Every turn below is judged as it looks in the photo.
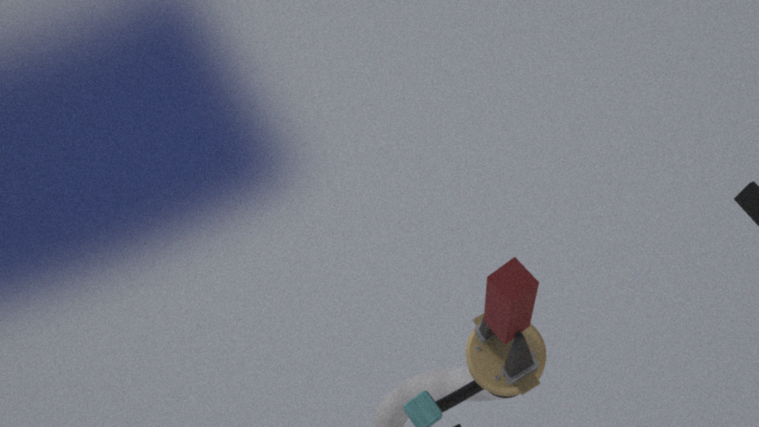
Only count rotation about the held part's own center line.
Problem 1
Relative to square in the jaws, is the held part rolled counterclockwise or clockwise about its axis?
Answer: Counterclockwise

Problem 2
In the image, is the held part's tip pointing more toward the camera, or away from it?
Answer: Toward
